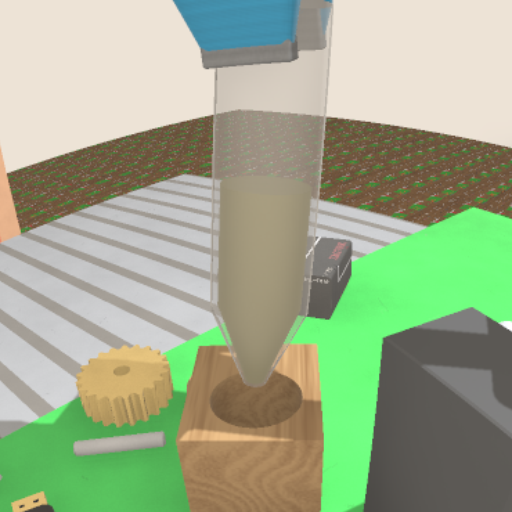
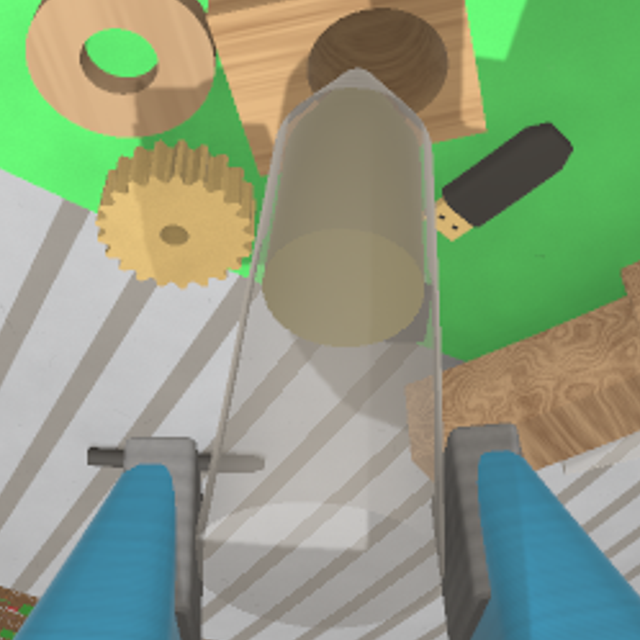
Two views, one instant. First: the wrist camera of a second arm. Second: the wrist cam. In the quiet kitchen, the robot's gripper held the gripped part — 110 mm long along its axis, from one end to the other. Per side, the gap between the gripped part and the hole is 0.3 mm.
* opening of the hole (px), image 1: (256, 397)
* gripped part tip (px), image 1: (254, 381)
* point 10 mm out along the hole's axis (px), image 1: (254, 370)
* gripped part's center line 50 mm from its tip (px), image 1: (263, 224)
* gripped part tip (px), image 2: (357, 83)
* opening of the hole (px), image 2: (377, 68)
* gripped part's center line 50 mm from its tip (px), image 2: (346, 244)
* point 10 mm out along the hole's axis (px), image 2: (381, 98)
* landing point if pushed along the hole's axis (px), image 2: (356, 75)
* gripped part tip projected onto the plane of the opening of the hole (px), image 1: (255, 388)
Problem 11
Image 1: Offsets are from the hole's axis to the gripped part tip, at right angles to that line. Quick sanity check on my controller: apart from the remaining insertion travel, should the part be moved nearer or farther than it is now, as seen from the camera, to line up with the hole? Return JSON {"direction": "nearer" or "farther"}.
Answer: {"direction": "nearer"}
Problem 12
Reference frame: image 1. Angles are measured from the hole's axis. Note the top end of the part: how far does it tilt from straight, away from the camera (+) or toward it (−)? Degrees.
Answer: 3°
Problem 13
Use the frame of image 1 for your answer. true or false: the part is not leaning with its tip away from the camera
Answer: true
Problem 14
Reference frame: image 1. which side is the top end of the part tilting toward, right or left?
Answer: right
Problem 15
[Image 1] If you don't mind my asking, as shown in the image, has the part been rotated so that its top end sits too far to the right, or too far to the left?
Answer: Its top end sits 6° too far to the right.
